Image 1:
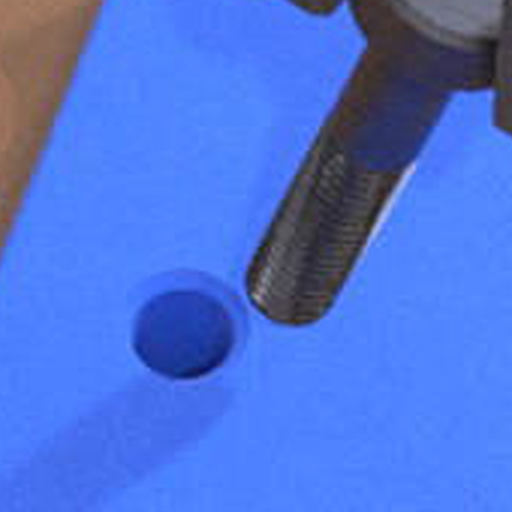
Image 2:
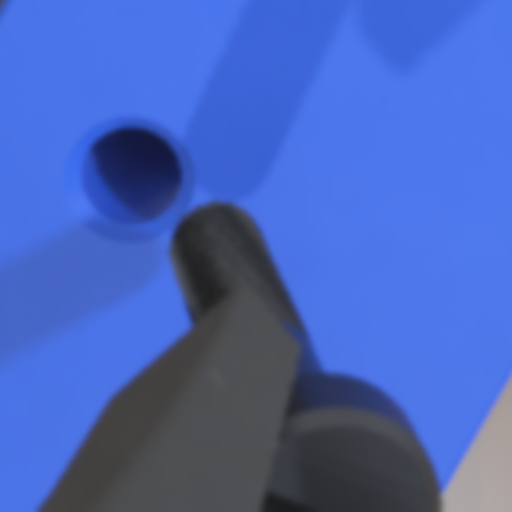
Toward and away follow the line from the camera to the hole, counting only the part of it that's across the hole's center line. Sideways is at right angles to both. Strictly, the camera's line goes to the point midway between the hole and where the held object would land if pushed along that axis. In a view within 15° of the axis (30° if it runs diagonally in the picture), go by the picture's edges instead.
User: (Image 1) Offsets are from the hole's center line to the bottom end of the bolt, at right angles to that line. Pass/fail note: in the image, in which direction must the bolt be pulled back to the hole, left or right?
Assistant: Left
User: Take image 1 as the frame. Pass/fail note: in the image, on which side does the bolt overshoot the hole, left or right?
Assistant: Right
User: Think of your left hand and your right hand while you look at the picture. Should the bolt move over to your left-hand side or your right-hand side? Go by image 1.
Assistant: It should move over to the left-hand side.
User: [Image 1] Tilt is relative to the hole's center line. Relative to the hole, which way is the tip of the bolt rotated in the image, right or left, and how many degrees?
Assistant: Left, 15 degrees
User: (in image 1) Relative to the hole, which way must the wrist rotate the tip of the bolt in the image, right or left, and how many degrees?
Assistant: Right, 15 degrees
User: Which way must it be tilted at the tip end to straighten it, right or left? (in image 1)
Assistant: right
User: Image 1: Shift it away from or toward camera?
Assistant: Away
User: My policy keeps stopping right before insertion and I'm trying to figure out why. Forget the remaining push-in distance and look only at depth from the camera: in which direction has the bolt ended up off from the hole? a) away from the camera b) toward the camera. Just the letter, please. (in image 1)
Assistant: b
